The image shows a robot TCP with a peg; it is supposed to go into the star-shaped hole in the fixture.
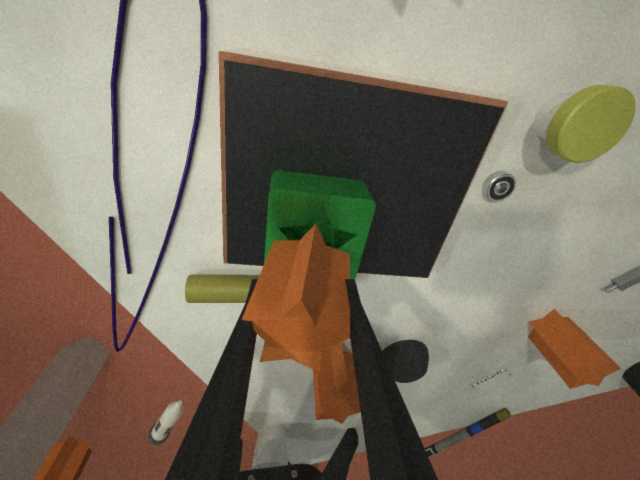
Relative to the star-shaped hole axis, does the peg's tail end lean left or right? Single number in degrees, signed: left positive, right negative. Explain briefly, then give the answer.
Leading end at (310, 257)
30 mm back along its center line: (301, 301)
If it were straight, that would be at (314, 302)
The difference has a component of 12.2 px left
At about 2.53 px/mm, that's 12.2 / 2.53 = 4.8 mm
Its tail end leans asin(4.8 / 30) = 9° that way, so its leading end points right
=> 9
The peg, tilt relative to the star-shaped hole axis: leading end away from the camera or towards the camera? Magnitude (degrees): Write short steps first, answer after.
If it were straight, the peg would be seen about 37° from end-on
It's seen about 36° from end-on
Its tail end leans 37 - 36 = 1° towards the camera, so its leading end points away from the camera
=> away, 1°
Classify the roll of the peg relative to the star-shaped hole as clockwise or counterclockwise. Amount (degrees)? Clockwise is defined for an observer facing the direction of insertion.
0°
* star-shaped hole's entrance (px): (316, 242)
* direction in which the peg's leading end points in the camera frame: [0.09, -0.53, 0.85]
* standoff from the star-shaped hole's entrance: 11.6 mm
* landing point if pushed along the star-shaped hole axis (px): (308, 244)
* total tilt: 9°
